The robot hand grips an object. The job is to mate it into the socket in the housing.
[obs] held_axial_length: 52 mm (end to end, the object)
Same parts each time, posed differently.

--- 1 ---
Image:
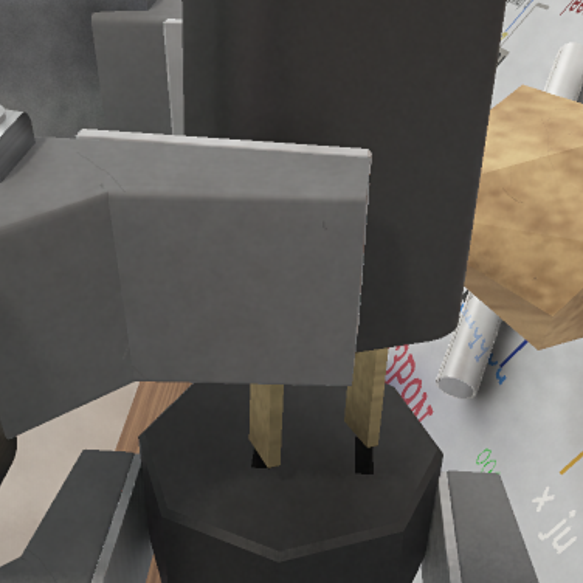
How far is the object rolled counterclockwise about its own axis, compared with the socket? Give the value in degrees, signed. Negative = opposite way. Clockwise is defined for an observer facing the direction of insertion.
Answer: 26
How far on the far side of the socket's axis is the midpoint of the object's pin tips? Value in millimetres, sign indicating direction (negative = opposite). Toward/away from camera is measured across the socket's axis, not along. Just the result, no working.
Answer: -2.8
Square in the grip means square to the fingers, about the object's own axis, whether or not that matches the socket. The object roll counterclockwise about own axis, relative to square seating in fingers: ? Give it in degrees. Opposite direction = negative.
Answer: 29
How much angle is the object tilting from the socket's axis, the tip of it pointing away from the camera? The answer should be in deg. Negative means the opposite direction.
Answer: -7

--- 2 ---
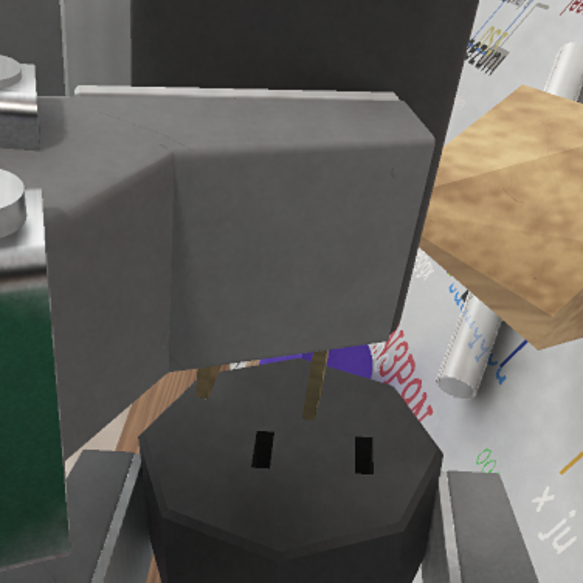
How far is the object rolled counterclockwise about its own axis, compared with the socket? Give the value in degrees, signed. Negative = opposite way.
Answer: -6
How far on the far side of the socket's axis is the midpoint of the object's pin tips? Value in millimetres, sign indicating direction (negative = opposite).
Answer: 0.5
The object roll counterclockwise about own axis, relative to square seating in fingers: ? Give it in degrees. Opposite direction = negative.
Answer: -24
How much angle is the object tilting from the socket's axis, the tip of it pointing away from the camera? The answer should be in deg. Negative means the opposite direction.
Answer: 5

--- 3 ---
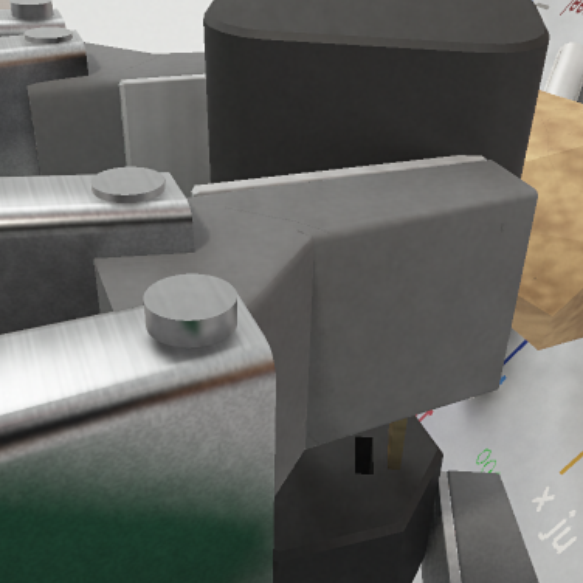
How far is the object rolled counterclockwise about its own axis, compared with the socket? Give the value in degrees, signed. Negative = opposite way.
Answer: -2
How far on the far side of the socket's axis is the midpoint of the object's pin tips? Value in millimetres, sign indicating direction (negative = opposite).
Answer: -1.2
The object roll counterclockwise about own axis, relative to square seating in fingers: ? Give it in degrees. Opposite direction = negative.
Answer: -26
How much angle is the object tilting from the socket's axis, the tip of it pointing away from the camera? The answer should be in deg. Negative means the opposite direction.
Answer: 3

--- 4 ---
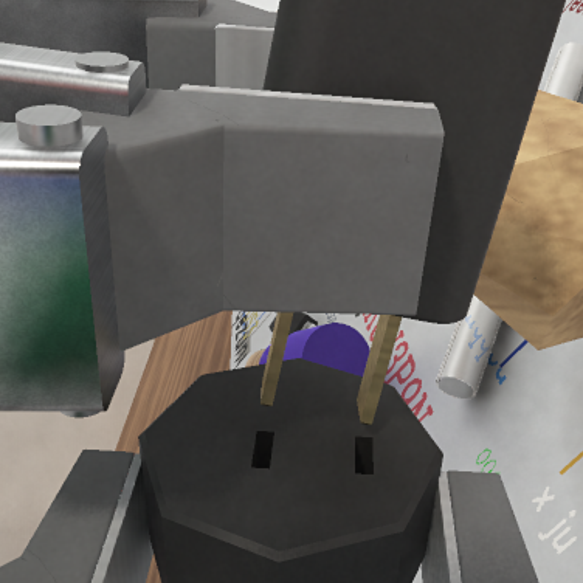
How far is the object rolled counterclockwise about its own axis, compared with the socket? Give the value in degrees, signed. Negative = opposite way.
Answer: 2
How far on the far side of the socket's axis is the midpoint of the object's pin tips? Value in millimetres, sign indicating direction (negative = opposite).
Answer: 4.8
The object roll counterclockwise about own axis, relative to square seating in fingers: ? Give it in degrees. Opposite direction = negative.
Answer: 1
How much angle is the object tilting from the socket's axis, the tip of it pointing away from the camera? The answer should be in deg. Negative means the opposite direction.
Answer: -11

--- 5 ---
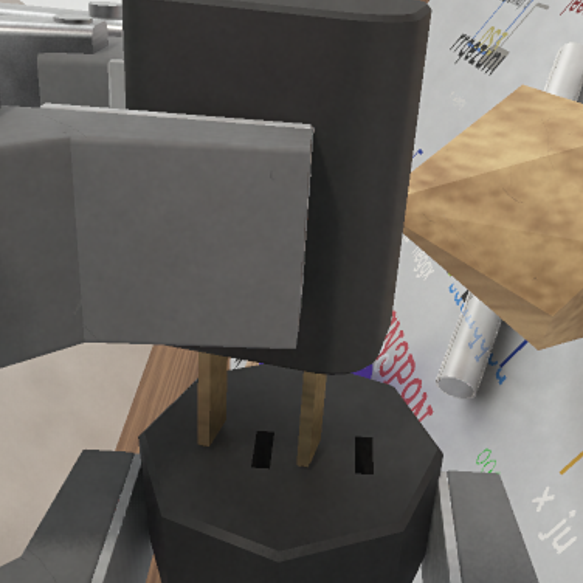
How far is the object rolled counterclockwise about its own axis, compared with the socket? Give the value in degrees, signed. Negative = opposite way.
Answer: -12
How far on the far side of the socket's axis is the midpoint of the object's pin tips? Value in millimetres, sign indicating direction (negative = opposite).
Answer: 0.7
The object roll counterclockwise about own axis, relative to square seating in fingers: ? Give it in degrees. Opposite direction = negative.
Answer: -12
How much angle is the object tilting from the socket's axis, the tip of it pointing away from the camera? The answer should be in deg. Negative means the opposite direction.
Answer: -6

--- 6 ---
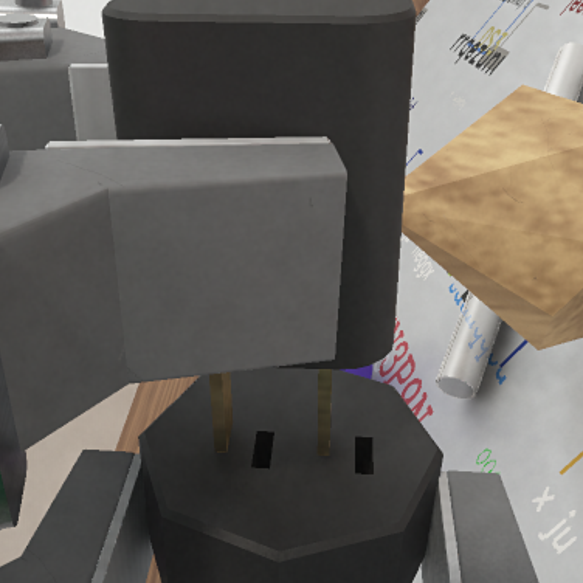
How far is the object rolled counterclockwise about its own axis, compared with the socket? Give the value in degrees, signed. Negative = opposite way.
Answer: 0
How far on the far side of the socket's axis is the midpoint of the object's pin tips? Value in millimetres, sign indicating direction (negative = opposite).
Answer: 1.5
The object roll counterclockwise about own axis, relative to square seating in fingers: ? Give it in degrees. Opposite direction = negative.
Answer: -12
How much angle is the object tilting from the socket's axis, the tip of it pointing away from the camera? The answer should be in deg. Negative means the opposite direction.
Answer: -2

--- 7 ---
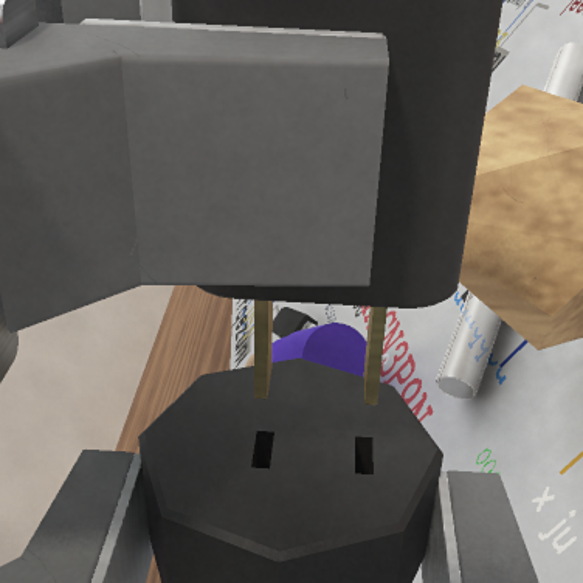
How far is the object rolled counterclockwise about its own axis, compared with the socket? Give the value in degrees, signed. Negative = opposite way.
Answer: 0
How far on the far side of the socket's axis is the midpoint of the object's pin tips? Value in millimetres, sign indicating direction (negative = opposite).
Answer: 0.0
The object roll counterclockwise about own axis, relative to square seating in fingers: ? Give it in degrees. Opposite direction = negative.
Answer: 0
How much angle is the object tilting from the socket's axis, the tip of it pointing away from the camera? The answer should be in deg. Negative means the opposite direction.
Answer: 0

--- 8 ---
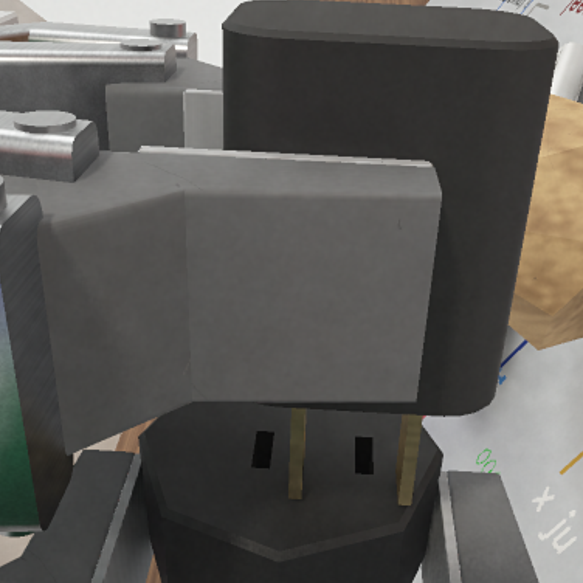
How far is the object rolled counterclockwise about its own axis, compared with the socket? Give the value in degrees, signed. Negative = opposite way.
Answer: 0
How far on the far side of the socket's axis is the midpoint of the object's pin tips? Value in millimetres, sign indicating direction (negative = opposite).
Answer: -6.3
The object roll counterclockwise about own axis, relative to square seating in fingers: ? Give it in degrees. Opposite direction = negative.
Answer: 0
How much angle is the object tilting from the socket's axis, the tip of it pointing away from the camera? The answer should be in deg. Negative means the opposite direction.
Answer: -4
